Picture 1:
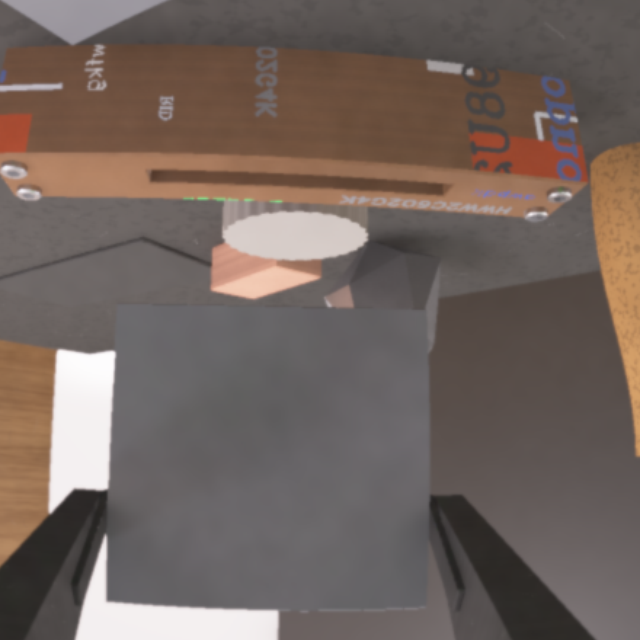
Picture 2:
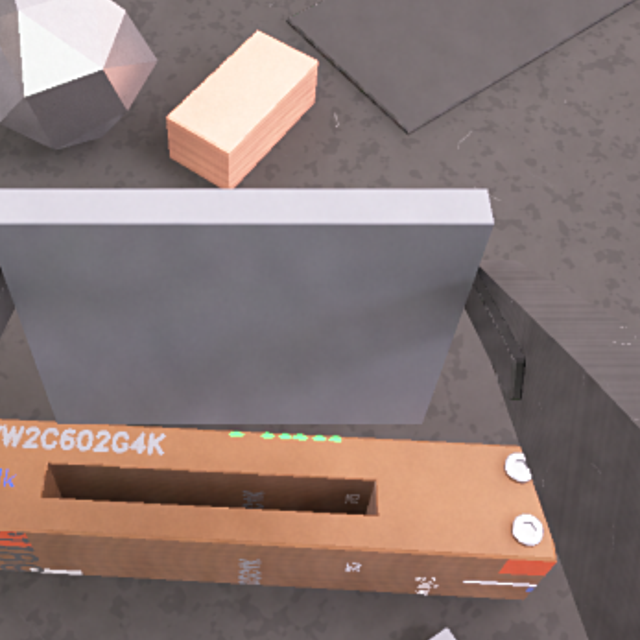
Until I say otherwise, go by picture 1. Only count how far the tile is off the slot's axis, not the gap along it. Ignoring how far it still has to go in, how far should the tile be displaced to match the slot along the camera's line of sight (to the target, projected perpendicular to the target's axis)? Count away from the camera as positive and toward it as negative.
-4.4 mm

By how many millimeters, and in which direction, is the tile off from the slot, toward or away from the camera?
4.4 mm away from the camera

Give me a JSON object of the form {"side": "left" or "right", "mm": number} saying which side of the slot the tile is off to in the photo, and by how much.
{"side": "left", "mm": 6.5}

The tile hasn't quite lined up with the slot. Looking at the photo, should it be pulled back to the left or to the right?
It should be pulled back to the right.
